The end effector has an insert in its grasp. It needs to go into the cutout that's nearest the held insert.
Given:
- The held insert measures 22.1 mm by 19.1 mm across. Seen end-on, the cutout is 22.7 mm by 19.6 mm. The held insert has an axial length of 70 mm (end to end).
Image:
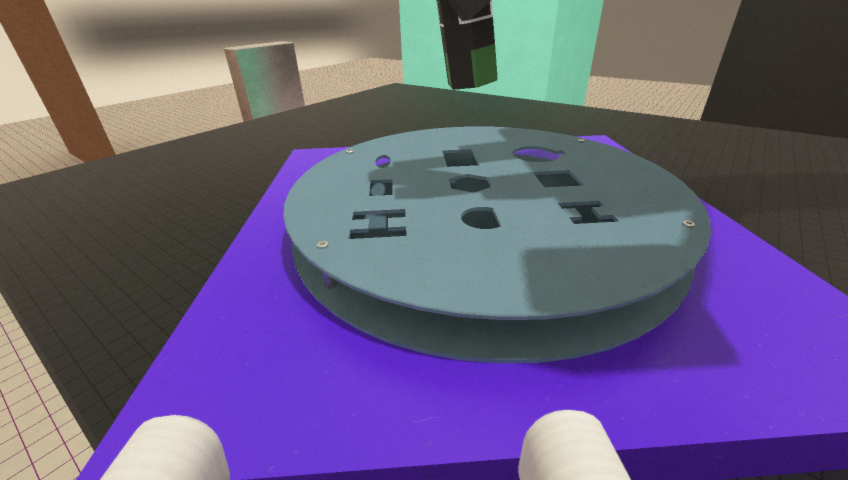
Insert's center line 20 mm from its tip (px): [466, 30]
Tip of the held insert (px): [472, 83]
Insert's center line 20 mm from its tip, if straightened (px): [474, 29]
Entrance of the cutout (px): [470, 182]
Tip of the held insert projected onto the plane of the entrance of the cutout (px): [468, 183]

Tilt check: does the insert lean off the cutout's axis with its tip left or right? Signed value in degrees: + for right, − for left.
+8.8

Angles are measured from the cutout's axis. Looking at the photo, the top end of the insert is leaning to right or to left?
left

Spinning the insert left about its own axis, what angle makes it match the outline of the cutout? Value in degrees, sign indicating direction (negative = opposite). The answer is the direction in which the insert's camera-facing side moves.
+1.8
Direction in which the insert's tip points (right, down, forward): [0.18, 0.84, 0.52]
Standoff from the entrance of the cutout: 46 mm

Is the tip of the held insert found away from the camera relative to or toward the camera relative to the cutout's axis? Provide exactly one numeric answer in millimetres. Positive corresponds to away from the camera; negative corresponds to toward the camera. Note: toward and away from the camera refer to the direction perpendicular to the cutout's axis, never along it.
0
